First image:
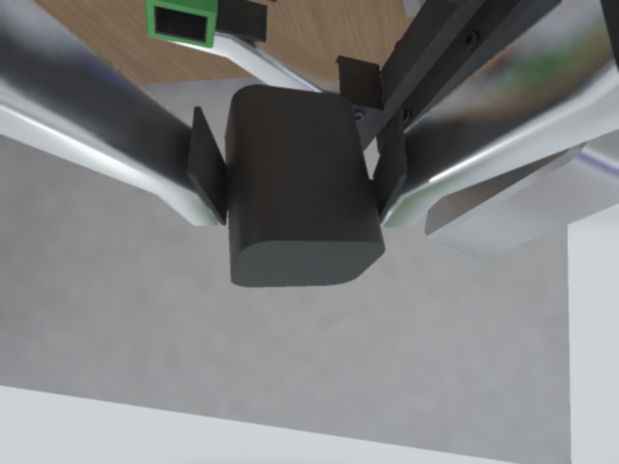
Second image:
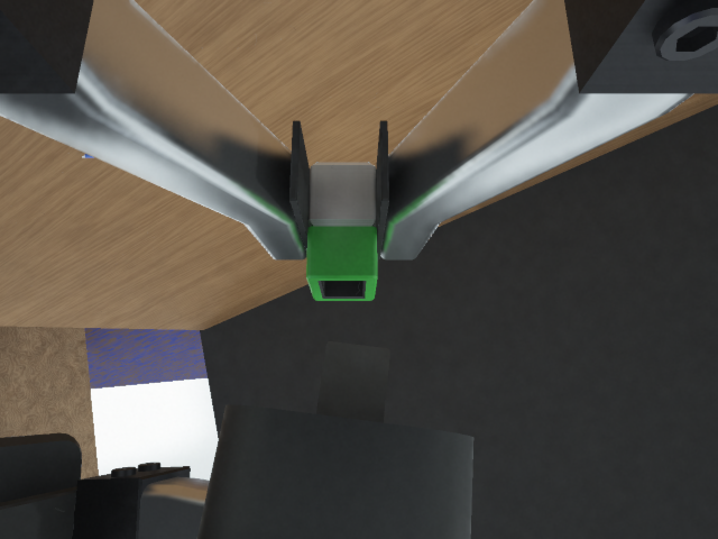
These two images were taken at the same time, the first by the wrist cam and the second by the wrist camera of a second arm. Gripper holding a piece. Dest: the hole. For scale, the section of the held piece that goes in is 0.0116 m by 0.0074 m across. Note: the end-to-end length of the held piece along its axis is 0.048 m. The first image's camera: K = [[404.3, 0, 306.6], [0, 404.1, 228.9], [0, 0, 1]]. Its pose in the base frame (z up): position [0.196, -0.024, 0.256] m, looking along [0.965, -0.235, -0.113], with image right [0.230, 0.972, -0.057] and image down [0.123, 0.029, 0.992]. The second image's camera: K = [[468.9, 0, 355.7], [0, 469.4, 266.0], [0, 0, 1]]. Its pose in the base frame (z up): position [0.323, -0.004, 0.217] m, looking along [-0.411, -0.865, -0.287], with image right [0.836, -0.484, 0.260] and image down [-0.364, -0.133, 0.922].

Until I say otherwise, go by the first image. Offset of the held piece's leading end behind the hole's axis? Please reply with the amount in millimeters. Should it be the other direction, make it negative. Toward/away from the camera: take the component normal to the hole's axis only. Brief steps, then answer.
The first image: tip at (284, 100), hole at (181, 25)
The second image: tip at (358, 353), hole at (342, 290)
Let g be the gap along the axis, d the offset away from the first image's camera, and s the offset to the right in the first image
s ≈ 27.0 mm
In the first image it looks 12.0 mm out along the axis: 0.69 g + 0.71 d - 0.12 s = 12.0
In the second image it looks 8.0 mm out along the axis: 0.96 g - 0.04 d - 0.26 s = 8.0
Solving: g = 15.9 mm, d = 6.0 mm
Final answer: 6.0

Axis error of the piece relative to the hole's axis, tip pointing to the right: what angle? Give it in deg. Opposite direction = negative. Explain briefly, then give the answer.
Tip at (284, 100)
30 mm back along its center line: (296, 196)
If it were straight, that would be at (286, 203)
The difference has a component of 8.2 px to the right
At about 4.15 px/mm, that's 8.2 / 4.15 = 2.0 mm
Its back end leans asin(2.0 / 30) = 4° that way, so its tip points to the left
Final answer: -4

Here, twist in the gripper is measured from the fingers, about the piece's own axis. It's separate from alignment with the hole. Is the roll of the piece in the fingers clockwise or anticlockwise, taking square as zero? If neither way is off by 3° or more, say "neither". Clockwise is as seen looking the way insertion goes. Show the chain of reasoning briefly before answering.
Across its tip, its midline runs from (263, 98) to (303, 103)
Square in the fingers, that would run from (263, 102) to (304, 98)
So it's rolled about 17° clockwise
Final answer: clockwise

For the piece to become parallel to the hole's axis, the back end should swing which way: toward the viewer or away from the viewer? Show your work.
Tip at (284, 100)
30 mm back along its center line: (296, 196)
If it were straight, that would be at (286, 203)
The difference has a component of 6.6 px toward the viewer
At about 1.88 px/mm, that's 6.6 / 1.88 = 3.5 mm
Its back end leans asin(3.5 / 30) = 7° that way, so its tip points away from the viewer
Final answer: away

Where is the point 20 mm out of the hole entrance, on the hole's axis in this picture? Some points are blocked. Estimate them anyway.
(175, 88)

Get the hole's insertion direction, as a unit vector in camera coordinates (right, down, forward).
[-0.04, -0.94, 0.35]

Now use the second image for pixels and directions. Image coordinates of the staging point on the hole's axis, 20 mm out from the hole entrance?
(341, 397)

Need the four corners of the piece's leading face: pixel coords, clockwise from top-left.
(328, 341), (388, 348), (383, 364), (332, 358)

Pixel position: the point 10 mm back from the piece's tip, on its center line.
(348, 436)

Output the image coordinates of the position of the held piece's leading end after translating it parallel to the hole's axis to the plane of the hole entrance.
(358, 237)

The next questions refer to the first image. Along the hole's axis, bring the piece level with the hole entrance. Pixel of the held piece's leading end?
(283, 54)
